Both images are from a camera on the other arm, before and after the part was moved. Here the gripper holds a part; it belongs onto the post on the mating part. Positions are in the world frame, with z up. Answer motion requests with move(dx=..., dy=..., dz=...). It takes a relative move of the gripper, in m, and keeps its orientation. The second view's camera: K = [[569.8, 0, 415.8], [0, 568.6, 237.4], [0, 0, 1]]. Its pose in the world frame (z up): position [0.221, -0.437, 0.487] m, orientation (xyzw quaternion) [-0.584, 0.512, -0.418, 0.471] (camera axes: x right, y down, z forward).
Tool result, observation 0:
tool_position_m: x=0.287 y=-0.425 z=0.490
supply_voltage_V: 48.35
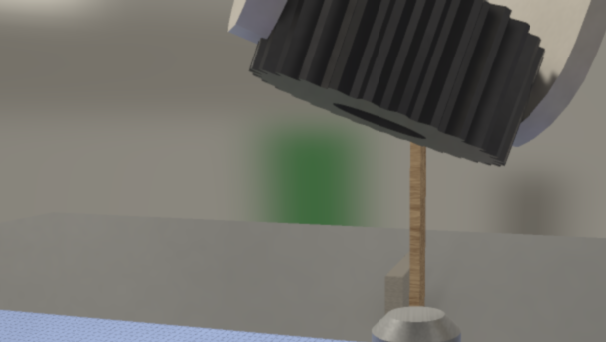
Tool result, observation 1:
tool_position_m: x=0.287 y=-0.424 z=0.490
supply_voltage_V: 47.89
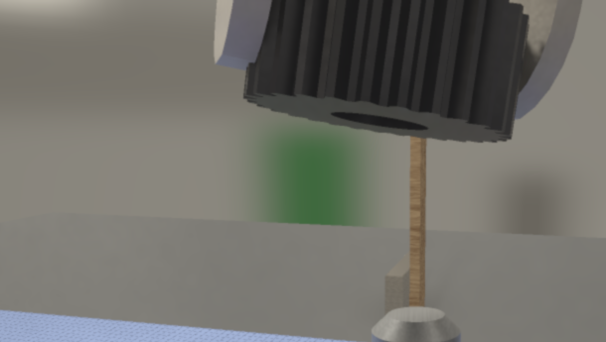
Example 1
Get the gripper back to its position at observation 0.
move(dx=0.000, dy=-0.001, dz=0.000)
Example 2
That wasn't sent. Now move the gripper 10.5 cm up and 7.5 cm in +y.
move(dx=0.000, dy=0.075, dz=0.105)
